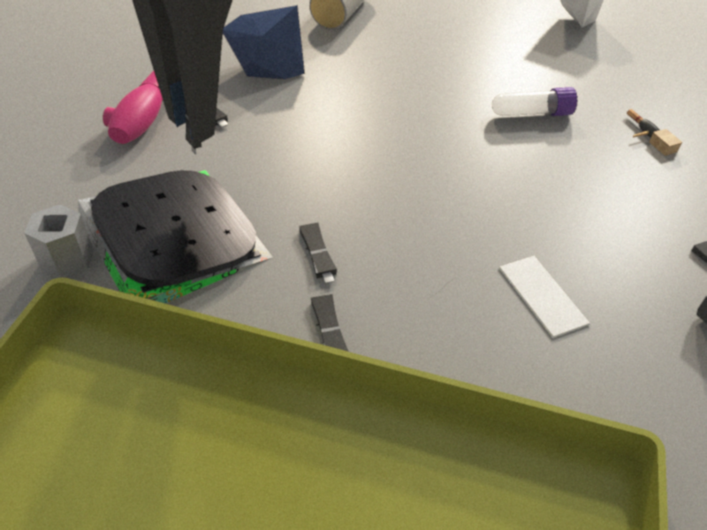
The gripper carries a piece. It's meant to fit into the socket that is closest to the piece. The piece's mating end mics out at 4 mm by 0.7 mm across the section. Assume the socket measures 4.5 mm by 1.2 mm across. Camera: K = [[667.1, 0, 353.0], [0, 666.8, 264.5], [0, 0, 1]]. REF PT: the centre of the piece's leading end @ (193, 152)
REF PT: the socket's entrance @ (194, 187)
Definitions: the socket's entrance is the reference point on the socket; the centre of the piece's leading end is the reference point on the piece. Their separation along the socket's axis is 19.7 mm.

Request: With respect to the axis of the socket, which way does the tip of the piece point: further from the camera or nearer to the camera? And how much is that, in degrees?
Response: Unclear from this view: probably between 21 deg nearer and 11 deg further. A closer look or another angle would help.
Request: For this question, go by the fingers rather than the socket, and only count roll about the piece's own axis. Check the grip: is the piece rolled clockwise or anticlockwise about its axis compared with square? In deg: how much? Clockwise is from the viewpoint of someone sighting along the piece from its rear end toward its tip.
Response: Can't tell exactly from this view: somewhere between 19 deg clockwise and 26 deg anticlockwise. I'd look again from closer, or from another side.
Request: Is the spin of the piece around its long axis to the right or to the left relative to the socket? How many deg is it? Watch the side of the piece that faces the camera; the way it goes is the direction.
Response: Hard to tell from this view: somewhere between 16 deg left and 29 deg right. A closer look or another angle would help.
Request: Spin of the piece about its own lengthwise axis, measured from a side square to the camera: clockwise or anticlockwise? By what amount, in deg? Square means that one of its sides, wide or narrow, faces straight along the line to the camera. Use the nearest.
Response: Unclear from this view: probably between 7 deg anticlockwise and 53 deg anticlockwise. A closer look or another angle would help.
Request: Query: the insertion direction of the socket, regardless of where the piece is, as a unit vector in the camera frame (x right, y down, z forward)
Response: [-0.15, 0.72, 0.68]
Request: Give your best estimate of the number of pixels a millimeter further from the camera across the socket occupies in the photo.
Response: 1.3
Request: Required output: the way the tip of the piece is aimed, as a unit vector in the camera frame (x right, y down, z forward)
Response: [-0.12, 0.75, 0.65]
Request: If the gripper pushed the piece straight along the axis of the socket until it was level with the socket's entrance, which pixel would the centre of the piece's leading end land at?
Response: (194, 187)
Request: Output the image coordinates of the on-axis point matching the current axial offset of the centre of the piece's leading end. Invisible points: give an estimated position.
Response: (194, 152)
